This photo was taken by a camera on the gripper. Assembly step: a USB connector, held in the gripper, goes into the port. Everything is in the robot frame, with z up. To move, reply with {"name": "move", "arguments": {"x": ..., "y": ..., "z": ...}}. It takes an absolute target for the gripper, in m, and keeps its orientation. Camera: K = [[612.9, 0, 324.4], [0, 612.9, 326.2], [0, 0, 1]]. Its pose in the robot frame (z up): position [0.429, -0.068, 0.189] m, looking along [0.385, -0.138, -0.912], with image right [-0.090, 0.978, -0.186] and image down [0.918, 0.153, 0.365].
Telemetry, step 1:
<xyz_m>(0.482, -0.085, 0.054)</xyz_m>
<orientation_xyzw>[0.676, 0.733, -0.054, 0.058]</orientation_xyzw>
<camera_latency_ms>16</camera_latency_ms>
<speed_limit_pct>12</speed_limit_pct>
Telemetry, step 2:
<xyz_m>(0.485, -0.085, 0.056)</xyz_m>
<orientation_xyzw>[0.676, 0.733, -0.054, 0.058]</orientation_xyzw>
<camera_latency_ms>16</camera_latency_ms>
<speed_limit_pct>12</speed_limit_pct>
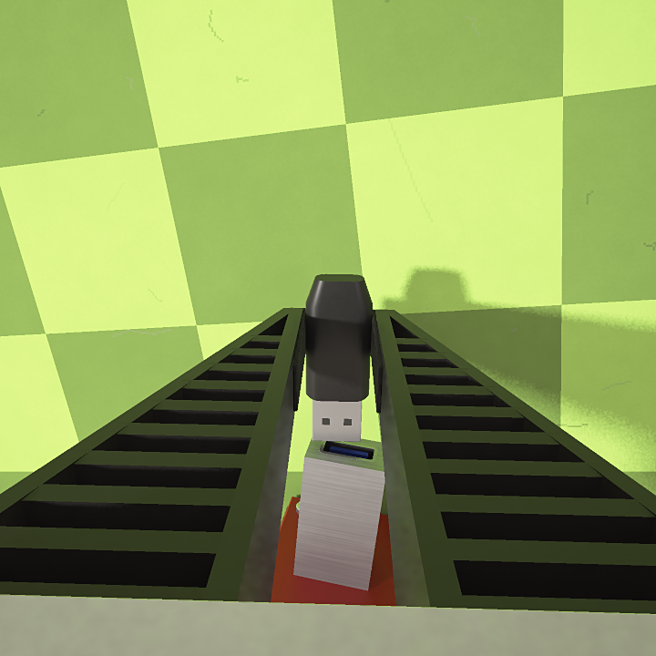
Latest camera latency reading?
16 ms
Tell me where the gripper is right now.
(0.485, -0.085, 0.056)
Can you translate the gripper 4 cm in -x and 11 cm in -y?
{"name": "move", "arguments": {"x": 0.445, "y": -0.195, "z": 0.056}}
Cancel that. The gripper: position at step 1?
(0.482, -0.085, 0.054)
